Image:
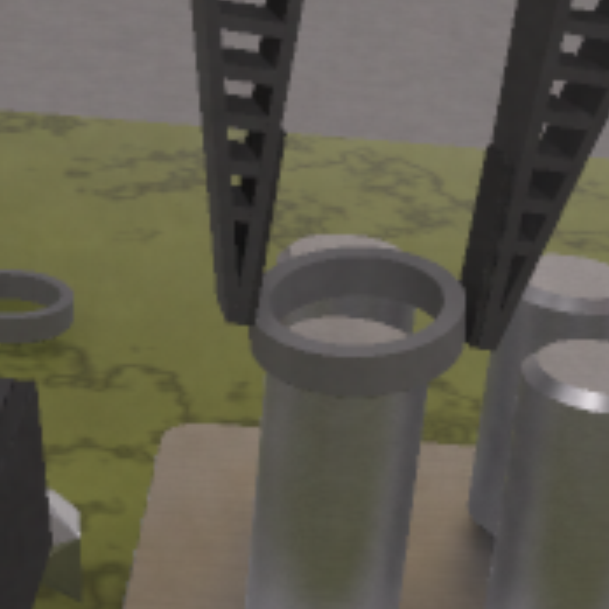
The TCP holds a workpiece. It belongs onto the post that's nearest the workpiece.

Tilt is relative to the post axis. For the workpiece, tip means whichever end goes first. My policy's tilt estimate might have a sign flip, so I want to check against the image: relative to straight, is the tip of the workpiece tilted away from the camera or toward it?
The tip is tilted away from the camera.
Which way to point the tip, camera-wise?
Toward the camera.
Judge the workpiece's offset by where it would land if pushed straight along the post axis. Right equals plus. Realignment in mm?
-0.9 mm
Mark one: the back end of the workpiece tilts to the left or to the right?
left
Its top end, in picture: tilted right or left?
left
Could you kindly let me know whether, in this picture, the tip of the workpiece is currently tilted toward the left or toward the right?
The tip is tilted toward the right.
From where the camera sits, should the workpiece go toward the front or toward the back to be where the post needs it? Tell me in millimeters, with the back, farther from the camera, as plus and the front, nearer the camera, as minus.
+5.0 mm
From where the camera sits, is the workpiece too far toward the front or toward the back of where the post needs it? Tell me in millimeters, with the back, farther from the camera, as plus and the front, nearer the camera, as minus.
-5.0 mm
